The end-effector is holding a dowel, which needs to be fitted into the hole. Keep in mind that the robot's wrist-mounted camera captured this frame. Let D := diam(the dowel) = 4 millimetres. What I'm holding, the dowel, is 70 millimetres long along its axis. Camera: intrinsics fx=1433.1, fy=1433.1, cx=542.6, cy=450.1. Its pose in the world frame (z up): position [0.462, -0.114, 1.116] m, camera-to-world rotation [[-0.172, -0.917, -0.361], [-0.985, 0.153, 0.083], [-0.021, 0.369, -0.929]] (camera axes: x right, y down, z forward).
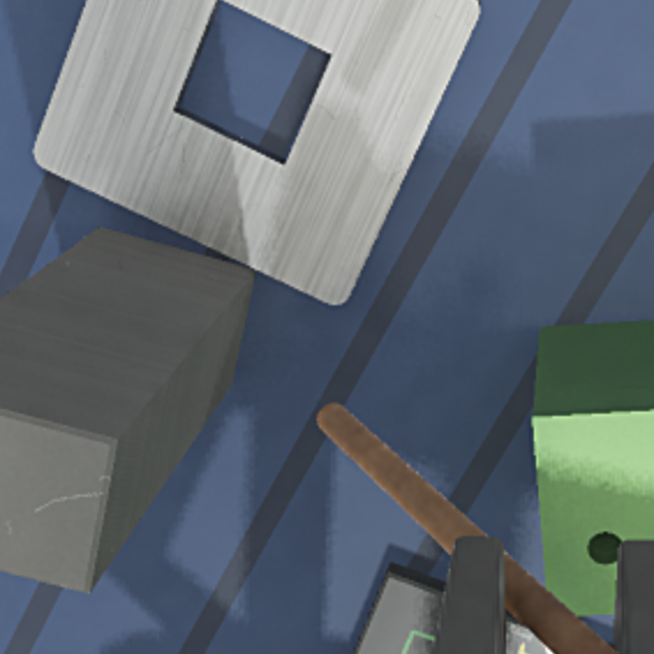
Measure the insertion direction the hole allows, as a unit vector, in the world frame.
[0.00, 0.00, -1.00]
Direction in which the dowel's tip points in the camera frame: [-0.47, -0.35, 0.81]

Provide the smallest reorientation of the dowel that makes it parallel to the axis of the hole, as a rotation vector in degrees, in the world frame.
[-29, 6, 0]
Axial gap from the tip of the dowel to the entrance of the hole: 0.82 cm

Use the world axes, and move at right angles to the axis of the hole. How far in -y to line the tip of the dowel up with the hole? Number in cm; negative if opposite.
+3.09
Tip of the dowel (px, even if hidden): (330, 416)
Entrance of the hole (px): (605, 548)

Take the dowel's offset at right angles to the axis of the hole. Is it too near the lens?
Yes

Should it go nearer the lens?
No

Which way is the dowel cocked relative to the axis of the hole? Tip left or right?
Left

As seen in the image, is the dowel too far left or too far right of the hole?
Too far left

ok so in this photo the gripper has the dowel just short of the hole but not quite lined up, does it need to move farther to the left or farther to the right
farther to the right
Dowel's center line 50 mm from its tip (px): (508, 582)
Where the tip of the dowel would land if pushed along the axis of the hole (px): (340, 395)
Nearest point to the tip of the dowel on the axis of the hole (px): (606, 575)
